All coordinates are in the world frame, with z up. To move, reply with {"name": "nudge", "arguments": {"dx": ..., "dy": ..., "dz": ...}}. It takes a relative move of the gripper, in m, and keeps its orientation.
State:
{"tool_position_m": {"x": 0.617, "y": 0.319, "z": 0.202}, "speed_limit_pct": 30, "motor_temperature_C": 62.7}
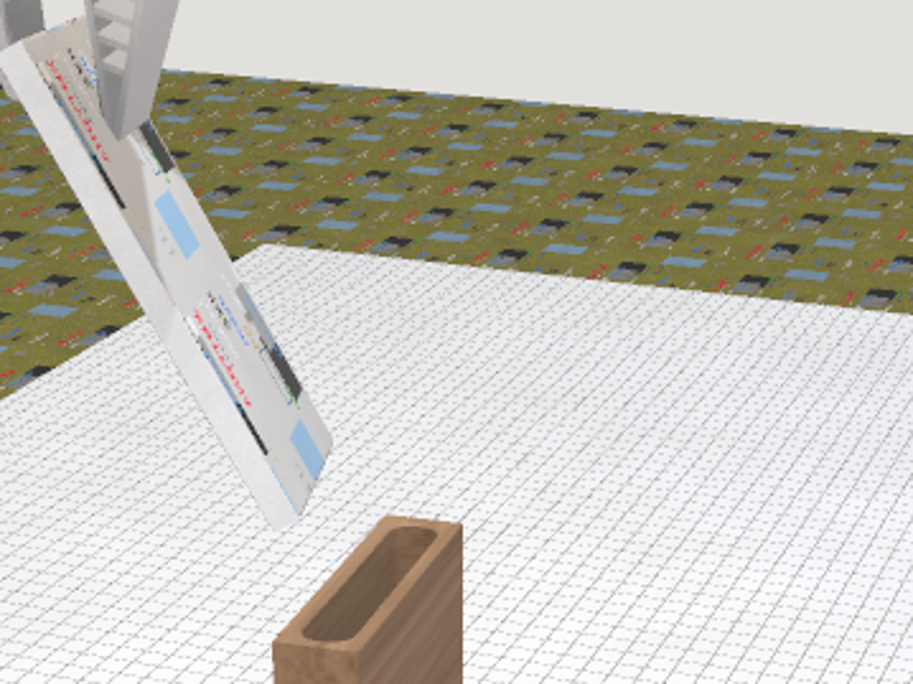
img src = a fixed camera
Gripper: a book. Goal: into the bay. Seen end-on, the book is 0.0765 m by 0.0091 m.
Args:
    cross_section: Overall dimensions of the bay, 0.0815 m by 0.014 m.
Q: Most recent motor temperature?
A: 62.7 C
